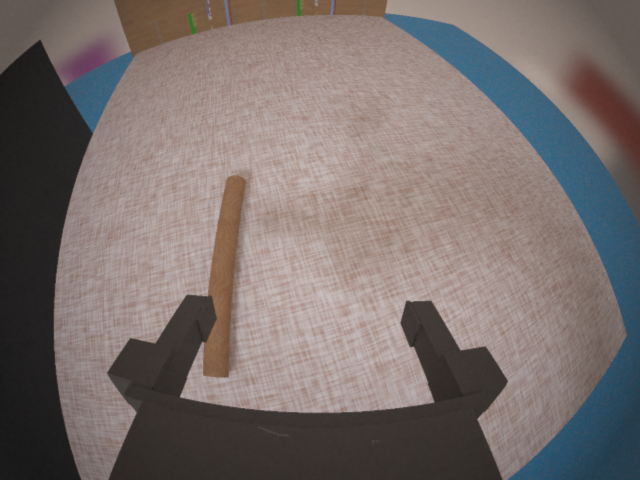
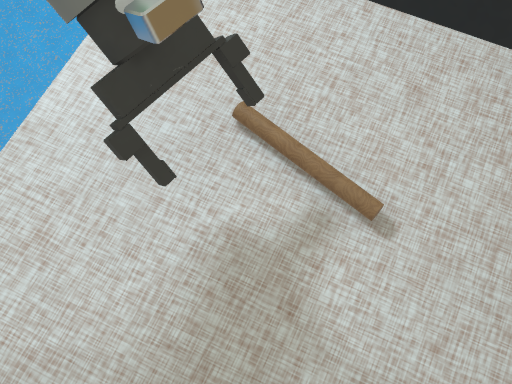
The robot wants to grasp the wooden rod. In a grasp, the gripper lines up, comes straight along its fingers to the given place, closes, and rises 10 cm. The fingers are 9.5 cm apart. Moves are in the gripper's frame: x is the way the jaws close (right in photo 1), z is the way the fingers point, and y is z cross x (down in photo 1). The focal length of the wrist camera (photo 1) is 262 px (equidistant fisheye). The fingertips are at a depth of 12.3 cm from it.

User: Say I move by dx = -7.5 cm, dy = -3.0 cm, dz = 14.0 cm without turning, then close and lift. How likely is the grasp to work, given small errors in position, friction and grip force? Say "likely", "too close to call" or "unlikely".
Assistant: likely
